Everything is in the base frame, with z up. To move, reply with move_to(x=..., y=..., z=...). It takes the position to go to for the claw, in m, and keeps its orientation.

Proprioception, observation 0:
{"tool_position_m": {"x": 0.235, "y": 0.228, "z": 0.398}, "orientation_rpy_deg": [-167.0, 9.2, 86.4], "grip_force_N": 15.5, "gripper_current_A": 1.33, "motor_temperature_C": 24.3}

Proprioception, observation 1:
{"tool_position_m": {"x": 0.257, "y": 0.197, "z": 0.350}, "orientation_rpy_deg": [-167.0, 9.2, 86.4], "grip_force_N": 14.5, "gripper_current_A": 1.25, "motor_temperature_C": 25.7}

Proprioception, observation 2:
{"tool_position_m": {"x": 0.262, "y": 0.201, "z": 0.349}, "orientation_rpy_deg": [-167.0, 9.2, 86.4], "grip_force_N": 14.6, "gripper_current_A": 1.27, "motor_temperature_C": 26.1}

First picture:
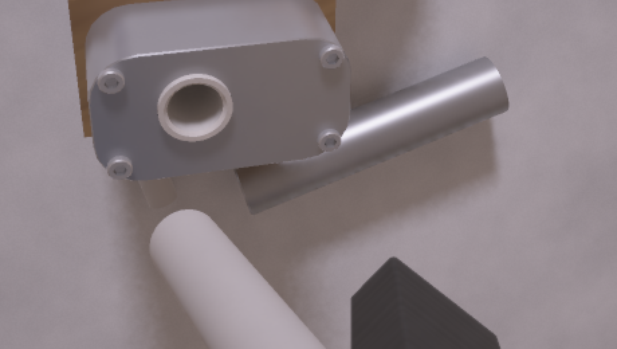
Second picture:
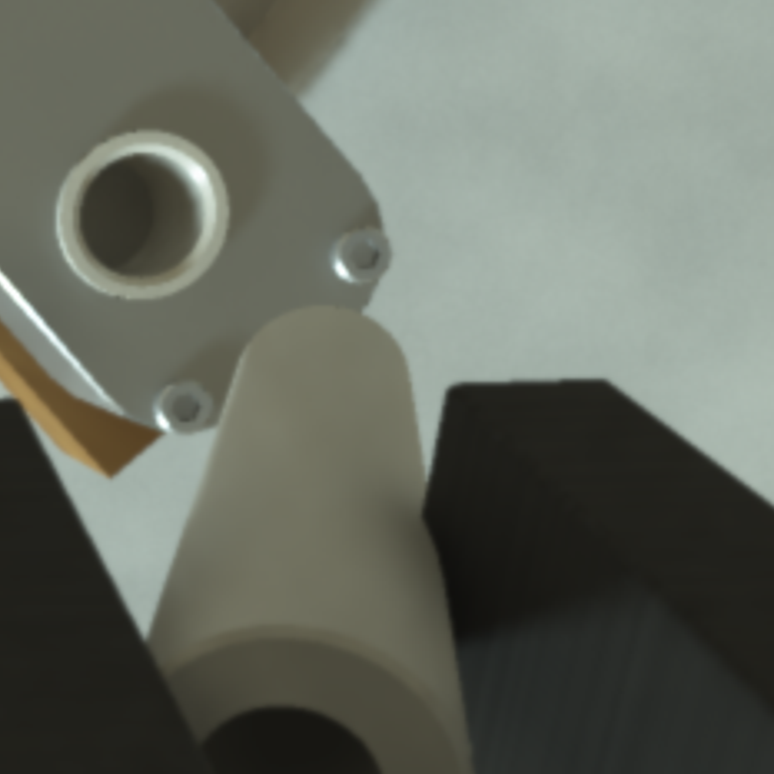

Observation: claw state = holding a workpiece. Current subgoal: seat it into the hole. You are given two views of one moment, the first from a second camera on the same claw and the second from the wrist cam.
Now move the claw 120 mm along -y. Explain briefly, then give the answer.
Now at {"x": 0.262, "y": 0.201, "z": 0.349}
Move by {"x": 0.000, "y": -0.120, "z": 0.000}
x: 0.262 + 0.000 = 0.262
y: 0.201 - 0.120 = 0.081
z: 0.349 + 0.000 = 0.349
Answer: move_to(x=0.262, y=0.081, z=0.349)
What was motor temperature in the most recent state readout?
26.1 C
